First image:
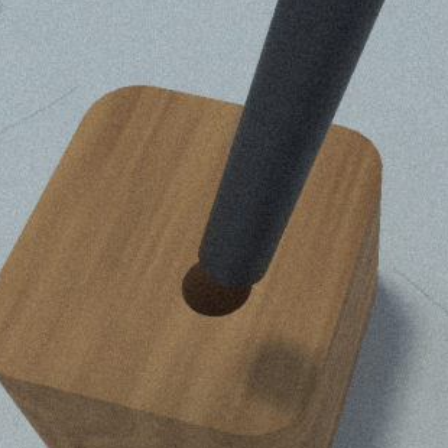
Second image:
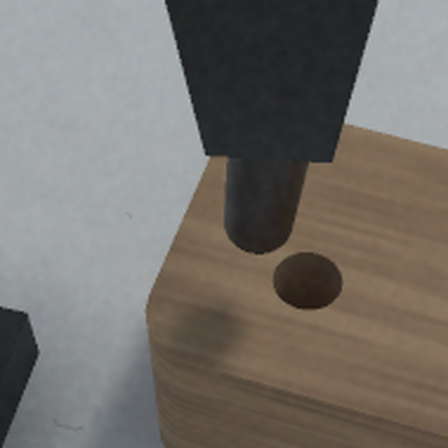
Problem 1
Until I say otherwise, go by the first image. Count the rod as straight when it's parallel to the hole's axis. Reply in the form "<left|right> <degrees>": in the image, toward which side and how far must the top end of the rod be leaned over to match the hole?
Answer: left 17.3

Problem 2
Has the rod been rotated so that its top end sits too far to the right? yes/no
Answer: yes

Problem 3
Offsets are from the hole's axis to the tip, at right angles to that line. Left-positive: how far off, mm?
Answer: -2.6 mm

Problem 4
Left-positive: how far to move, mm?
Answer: 2.6 mm

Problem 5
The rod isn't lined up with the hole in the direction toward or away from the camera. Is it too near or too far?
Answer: Too near
